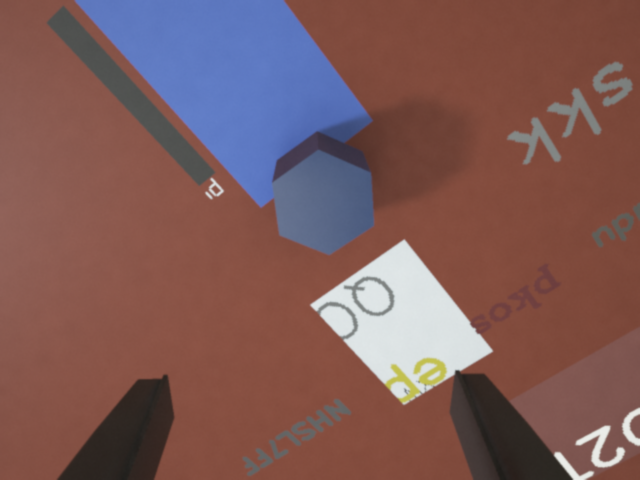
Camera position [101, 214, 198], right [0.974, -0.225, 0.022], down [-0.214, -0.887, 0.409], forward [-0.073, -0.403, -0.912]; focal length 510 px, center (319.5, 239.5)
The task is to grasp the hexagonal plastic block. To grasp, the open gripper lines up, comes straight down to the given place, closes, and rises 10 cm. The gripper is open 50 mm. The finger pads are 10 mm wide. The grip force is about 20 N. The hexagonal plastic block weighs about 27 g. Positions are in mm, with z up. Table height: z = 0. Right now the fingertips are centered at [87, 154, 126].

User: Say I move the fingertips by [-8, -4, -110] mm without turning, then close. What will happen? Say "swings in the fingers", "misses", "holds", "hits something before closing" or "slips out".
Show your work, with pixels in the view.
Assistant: Open fingertips: [226, 206] and [358, 205]
Their height above the table: 16 mm
Way in: a finger hits the hexagonal plastic block at [362, 204].
Answer: hits something before closing
